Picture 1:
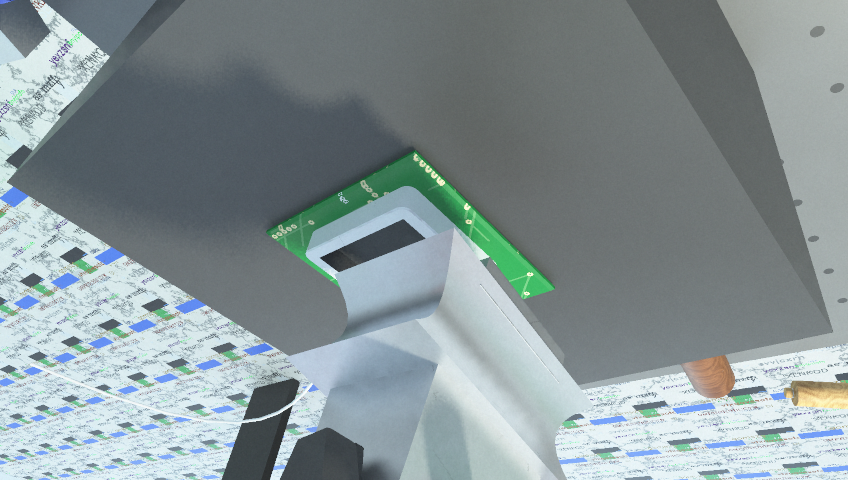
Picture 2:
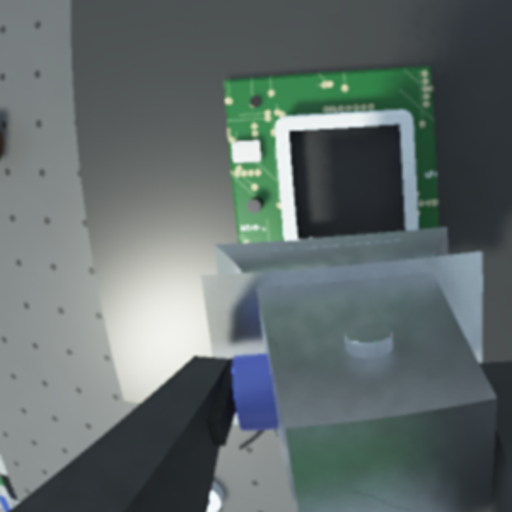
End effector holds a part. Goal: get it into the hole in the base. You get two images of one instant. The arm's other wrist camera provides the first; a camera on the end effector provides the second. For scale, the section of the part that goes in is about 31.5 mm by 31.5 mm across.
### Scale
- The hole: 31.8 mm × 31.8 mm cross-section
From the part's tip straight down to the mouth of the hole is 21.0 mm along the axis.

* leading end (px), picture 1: [472, 319]
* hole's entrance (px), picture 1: [399, 271]
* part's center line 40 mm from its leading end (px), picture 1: [420, 475]
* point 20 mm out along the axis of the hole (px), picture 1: [384, 334]
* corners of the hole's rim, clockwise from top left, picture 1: [319, 257], [403, 218], [479, 285], [395, 314]
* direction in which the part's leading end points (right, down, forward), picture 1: [0.30, -0.63, 0.71]
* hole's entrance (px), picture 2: [347, 182]
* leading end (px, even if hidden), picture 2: [334, 295]
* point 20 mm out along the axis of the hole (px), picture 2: [340, 196]
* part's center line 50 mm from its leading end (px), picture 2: [366, 391]
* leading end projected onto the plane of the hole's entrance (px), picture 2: [341, 268]
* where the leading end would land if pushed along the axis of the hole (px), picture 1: [480, 249]

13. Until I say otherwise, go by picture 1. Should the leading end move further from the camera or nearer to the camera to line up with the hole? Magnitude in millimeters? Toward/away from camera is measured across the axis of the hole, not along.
further, 15.9 mm

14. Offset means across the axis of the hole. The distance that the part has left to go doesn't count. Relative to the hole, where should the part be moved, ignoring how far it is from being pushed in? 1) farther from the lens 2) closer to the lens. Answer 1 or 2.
1

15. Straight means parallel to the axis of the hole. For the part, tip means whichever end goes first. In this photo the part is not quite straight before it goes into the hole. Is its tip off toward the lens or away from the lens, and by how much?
Away from the lens, 7.5°

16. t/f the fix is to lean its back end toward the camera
false

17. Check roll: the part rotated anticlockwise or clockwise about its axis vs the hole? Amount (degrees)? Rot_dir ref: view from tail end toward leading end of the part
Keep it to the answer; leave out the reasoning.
clockwise, 1.0 deg

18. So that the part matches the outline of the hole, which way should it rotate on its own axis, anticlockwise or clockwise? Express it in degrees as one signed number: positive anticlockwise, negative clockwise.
1.0

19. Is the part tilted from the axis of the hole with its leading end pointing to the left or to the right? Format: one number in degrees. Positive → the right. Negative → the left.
9.3

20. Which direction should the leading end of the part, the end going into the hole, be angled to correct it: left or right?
left
